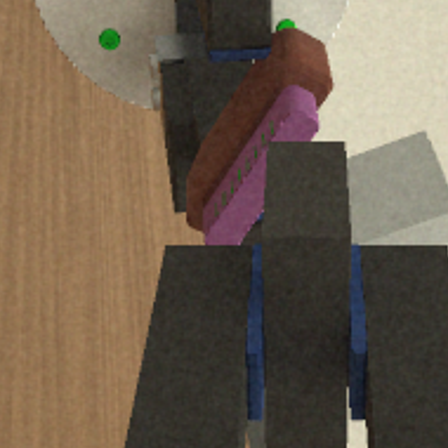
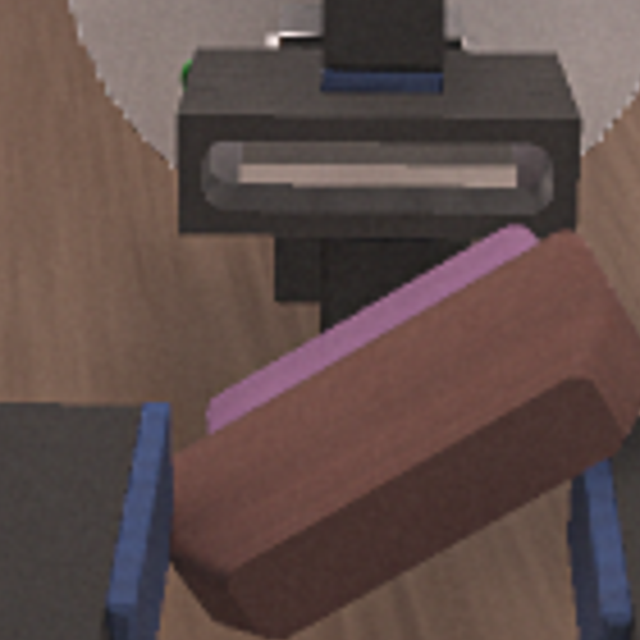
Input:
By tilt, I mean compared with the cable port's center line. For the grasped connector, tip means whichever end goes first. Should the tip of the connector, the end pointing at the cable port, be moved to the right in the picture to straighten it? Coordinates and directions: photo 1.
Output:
No
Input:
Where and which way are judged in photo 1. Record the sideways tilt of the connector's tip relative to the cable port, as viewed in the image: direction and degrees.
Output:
Right, 5°
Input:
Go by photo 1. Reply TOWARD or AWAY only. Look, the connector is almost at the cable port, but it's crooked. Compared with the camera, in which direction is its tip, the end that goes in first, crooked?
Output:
AWAY
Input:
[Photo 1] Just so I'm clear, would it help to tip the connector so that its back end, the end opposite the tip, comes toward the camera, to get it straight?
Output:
No
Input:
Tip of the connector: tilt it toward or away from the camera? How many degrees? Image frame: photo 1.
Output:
Toward, 6°
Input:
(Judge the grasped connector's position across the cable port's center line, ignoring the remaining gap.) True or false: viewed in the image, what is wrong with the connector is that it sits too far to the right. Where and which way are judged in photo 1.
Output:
False
